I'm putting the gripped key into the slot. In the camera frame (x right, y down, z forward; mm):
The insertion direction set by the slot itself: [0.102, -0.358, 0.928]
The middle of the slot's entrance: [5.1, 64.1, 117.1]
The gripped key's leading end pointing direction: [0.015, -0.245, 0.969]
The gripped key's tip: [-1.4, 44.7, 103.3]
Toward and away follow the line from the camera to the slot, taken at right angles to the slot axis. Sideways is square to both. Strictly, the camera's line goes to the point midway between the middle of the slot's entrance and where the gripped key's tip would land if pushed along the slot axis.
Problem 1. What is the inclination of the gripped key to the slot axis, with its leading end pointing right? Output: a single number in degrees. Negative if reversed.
-4

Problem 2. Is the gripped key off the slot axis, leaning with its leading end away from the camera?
yes

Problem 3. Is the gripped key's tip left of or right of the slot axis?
left

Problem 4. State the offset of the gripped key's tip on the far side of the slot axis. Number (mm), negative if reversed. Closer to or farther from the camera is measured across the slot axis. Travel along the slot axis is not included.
-22.6
